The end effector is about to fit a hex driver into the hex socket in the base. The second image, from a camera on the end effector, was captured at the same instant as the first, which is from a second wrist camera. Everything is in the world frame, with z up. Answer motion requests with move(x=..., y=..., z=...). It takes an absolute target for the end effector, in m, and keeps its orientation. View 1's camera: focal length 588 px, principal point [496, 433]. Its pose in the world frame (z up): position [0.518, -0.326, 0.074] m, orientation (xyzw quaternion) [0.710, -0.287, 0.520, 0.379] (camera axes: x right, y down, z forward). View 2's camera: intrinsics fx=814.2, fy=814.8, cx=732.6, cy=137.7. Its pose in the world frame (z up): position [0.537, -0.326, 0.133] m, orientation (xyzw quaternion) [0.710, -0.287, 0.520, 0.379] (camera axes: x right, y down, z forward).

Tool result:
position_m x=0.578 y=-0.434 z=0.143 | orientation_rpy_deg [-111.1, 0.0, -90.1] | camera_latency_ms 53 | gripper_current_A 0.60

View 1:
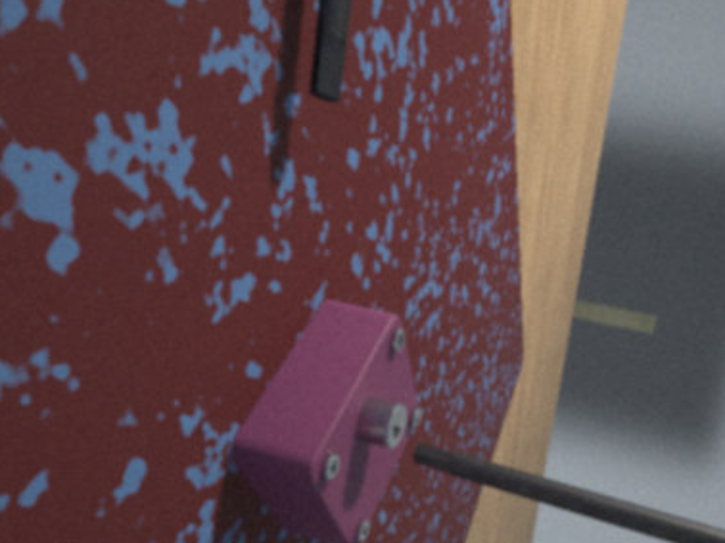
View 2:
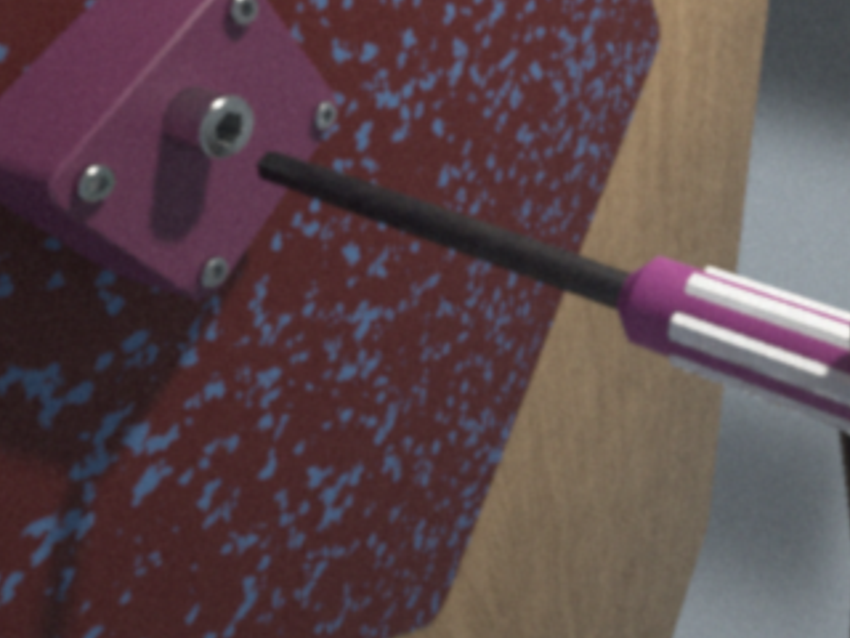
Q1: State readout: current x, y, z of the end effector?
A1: x=0.578 y=-0.434 z=0.143
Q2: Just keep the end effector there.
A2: move(x=0.578, y=-0.434, z=0.143)
